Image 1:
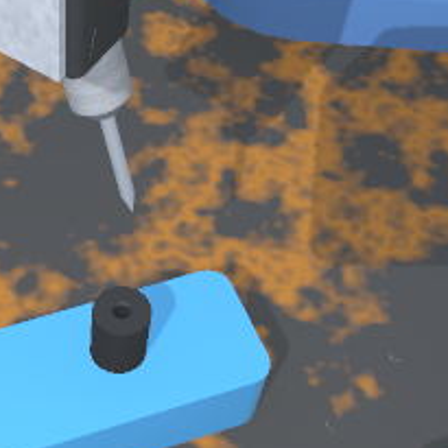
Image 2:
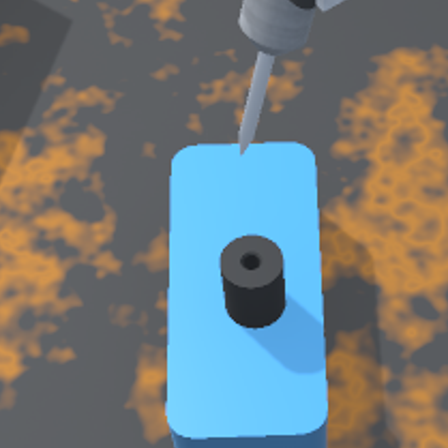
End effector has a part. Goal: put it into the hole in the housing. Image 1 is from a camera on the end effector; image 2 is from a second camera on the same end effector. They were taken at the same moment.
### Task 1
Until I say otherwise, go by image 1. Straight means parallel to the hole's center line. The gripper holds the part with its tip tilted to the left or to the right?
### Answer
The tip is tilted to the right.
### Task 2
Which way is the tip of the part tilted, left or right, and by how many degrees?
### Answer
Right, 18 degrees
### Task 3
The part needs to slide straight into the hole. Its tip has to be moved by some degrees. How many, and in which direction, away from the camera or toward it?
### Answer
10 degrees, away from the camera.
